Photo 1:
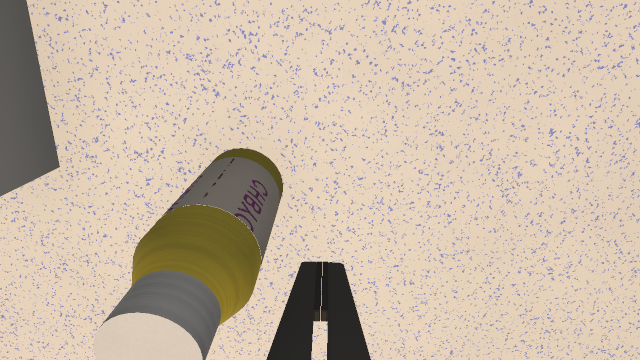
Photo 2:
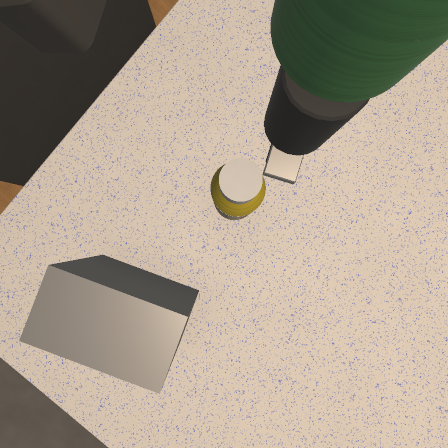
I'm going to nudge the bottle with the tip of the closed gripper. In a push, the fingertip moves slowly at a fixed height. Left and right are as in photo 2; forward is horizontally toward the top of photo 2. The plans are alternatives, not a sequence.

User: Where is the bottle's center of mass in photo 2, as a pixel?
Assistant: (236, 193)

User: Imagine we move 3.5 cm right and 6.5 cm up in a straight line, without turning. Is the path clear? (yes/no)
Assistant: yes

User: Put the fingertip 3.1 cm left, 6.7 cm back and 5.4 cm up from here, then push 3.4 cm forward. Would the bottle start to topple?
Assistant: Yes
